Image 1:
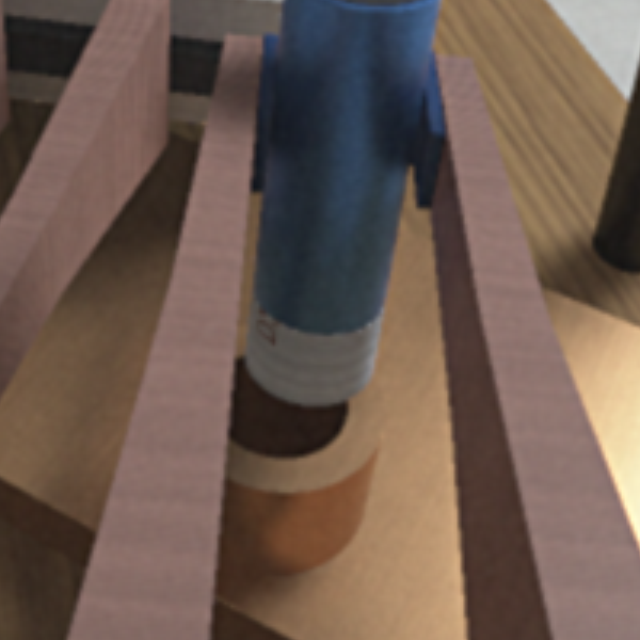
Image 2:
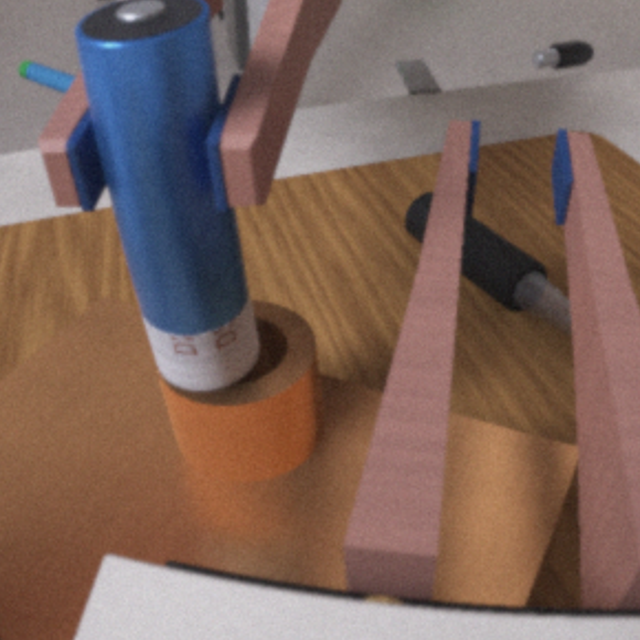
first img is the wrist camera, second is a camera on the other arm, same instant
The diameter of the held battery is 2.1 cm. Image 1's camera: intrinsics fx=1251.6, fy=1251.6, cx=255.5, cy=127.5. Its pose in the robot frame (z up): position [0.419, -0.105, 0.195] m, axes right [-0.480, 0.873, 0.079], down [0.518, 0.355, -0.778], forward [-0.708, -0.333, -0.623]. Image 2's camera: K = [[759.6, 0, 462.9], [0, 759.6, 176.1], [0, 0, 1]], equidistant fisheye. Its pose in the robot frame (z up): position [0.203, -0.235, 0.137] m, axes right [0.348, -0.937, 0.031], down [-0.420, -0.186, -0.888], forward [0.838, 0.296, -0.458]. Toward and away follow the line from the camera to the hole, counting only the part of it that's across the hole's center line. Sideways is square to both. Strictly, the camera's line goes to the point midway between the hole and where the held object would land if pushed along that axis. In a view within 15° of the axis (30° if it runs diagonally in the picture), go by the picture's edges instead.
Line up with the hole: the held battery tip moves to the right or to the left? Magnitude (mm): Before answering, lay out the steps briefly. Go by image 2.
Tip at (207, 352), hole at (235, 348)
Gap along the axis ≈ 3.9 mm
Pushed straight in, it lands at (211, 367)
Its miss has a component of 27.3 px to the left
Scale that way ≈ 4.8 px/mm
Offset = 27.3 / 4.8 = 5.7 mm
Answer: 5.7 mm right
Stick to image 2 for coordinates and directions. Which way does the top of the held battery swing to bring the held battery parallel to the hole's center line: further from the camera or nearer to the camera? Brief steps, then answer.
If it were straight, the held battery would be seen about 51° from end-on
It's seen about 46° from end-on
Its top leans 51 - 46 = 5° nearer to the camera, so its tip points further from the camera
Answer: Further
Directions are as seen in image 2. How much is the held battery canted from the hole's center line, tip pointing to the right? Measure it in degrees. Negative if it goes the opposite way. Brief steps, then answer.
Tip at (207, 352)
50 mm back along its center line: (160, 132)
If it were straight, that would be at (167, 119)
The difference has a component of 8.0 px to the left
At about 5.99 px/mm, that's 8.0 / 5.99 = 1.3 mm
Its top leans asin(1.3 / 50) = 1° that way, so its tip points to the right
Answer: 1
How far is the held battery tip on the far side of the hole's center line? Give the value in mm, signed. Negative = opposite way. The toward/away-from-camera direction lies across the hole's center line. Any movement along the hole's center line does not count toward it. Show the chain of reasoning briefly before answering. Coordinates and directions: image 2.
Image 2: tip at (207, 352), hole at (235, 348)
Image 1: tip at (308, 359), hole at (279, 401)
Let g be the gap along the axis, d the offset away from image 2's camera, and s the offset to the right in image 2
s ≈ -5.7 mm
In image 2 it looks 0.1 mm out along the axis: 0.77 g + 0.63 d + 0.01 s = 0.1
In image 1 it looks 7.3 mm out along the axis: 0.63 g - 0.72 d - 0.28 s = 7.3
Solving: g = 3.9 mm, d = -4.5 mm
Answer: -4.5
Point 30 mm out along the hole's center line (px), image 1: (298, 269)
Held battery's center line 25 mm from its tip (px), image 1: (326, 239)
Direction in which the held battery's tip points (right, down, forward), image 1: [-0.08, 0.83, 0.55]
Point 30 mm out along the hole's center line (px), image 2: (214, 224)
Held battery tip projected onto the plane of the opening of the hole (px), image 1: (306, 375)
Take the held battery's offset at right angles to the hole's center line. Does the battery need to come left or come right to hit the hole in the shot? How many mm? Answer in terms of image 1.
Left, 3.6 mm
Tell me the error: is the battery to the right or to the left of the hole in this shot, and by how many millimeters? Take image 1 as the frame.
To the right, 3.6 millimeters
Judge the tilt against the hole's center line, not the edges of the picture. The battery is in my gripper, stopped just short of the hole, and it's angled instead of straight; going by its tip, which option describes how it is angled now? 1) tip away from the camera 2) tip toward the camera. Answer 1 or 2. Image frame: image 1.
2
